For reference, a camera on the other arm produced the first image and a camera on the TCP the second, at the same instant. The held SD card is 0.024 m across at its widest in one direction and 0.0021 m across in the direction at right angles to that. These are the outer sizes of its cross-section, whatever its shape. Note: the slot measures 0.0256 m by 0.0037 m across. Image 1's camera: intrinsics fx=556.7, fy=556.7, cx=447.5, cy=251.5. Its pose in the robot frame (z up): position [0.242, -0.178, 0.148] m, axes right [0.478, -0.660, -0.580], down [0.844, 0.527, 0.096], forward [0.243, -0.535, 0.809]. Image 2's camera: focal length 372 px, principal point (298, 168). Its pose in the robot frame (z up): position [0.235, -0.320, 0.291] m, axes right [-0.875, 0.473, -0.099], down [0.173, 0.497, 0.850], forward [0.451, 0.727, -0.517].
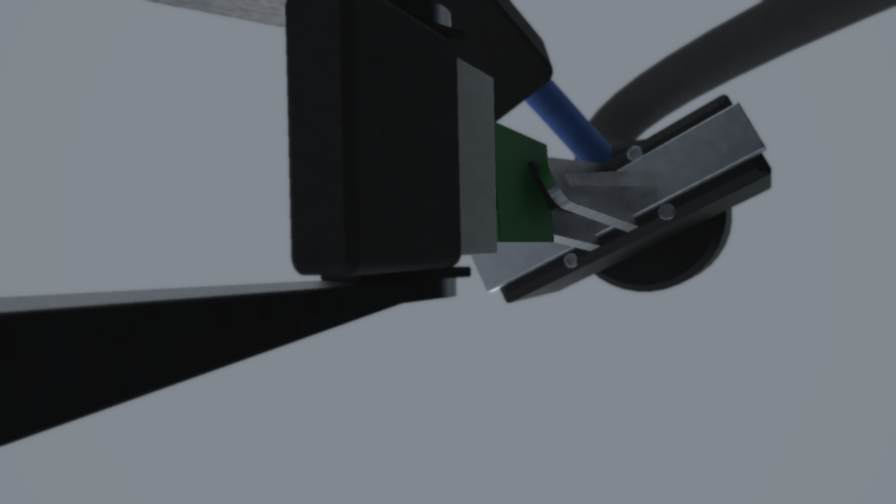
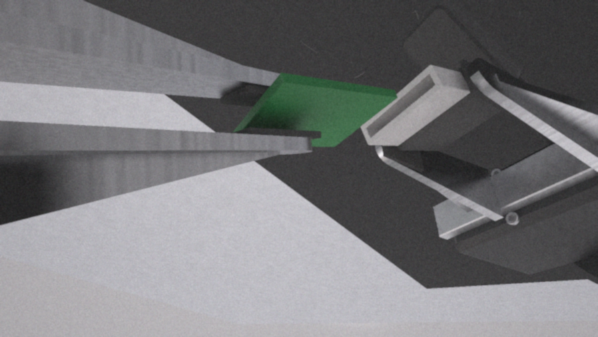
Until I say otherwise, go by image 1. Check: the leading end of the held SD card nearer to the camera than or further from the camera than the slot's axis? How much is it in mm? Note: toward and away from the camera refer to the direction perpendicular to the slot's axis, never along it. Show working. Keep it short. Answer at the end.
Image 1: leading end at (491, 181), slot at (476, 167)
Image 2: leading end at (362, 120), slot at (397, 108)
Let g be the gap along the axis, d the offset away from image 1's camera, and s the offset downward in image 1
s ≈ 1.8 mm
In image 1 it looks 3.5 mm out along the axis: 0.47 g - 0.88 d + 0.02 s = 3.5
In image 2 it looks 4.1 mm across the axis (down is positive): 0.54 d + 0.84 s = 4.1
Solving: g = 16.3 mm, d = 4.8 mm
So: further, 4.8 mm
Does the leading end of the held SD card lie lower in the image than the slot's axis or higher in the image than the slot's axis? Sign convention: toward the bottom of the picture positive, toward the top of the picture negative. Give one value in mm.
+1.8
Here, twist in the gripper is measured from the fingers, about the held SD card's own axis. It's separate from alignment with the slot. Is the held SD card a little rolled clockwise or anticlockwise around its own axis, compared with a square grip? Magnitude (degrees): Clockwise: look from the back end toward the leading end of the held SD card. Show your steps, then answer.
Across its leading end, its midline runs from (486, 121) to (495, 242)
Square in the fingers, that would run from (466, 130) to (516, 235)
So it's rolled about 22° anticlockwise
So: anticlockwise, 22°
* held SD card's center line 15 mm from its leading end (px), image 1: (520, 188)
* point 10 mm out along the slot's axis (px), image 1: (501, 173)
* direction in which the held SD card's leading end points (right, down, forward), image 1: [-0.50, 0.01, -0.87]
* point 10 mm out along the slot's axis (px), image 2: (373, 105)
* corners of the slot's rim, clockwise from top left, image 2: (365, 127), (428, 73), (435, 84), (370, 137)
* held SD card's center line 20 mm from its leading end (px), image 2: (299, 116)
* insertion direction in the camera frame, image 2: [0.80, -0.02, 0.60]
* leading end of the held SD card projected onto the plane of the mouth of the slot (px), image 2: (403, 124)
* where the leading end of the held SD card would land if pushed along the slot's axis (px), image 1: (449, 172)
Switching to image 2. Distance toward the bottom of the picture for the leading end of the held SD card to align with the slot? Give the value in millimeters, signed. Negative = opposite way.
-4.2
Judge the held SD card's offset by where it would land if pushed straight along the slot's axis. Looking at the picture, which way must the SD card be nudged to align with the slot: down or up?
Up
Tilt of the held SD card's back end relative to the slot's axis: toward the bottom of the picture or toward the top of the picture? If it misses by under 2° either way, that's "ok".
ok
